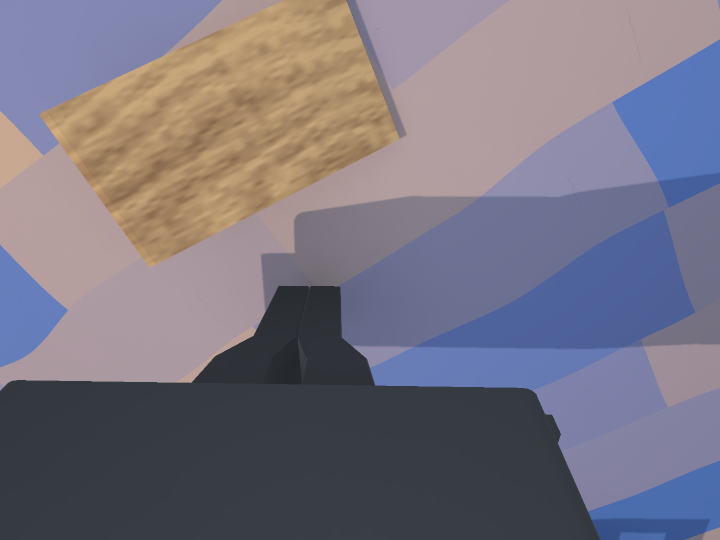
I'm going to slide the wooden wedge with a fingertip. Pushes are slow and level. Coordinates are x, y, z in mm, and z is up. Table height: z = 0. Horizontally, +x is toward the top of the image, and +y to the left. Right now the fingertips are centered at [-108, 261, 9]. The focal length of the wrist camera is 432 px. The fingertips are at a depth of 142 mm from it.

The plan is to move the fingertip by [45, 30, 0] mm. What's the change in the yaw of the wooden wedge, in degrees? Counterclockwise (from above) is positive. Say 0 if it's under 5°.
-25

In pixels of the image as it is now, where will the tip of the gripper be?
[198, 176]

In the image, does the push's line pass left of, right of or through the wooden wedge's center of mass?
Left of it

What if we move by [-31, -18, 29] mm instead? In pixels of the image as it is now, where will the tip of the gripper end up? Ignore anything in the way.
[364, 453]

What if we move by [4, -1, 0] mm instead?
[313, 303]
